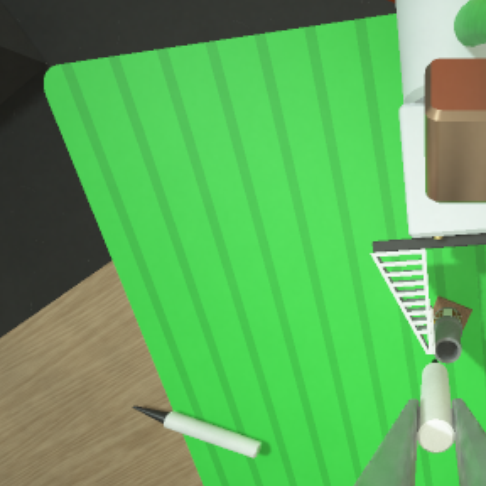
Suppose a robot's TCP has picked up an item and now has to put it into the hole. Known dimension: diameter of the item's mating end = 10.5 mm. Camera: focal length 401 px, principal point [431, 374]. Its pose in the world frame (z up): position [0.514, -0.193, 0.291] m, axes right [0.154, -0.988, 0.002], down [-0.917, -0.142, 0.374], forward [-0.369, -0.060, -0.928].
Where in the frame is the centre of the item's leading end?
[434, 359]
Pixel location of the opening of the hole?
[447, 350]
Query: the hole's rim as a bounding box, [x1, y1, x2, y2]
[436, 340, 458, 360]
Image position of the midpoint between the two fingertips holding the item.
[435, 407]
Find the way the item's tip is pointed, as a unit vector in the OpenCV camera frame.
[0.00, -0.32, 0.95]
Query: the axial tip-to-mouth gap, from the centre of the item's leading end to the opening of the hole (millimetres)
7.1 mm
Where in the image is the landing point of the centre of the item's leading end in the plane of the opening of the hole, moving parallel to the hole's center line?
[435, 354]
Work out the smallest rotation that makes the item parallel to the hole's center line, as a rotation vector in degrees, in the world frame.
[-1, -10, 0]
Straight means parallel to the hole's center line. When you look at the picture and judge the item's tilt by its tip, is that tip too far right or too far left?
The tip is too far left.
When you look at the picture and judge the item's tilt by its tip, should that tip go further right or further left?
The tip should go further right.
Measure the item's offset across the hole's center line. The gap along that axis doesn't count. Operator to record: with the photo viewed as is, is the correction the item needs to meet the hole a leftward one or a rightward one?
Rightward
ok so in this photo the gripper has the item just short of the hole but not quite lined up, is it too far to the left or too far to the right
too far to the left
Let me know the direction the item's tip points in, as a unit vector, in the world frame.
[-0.05, -0.01, -1.00]
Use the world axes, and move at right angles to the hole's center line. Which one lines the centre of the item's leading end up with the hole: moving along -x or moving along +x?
+x
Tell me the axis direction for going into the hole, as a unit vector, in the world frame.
[0.12, -0.03, -0.99]
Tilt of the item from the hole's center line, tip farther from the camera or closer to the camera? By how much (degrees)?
farther, 10 deg
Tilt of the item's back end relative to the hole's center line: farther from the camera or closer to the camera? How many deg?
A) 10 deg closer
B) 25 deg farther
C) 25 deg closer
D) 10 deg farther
A
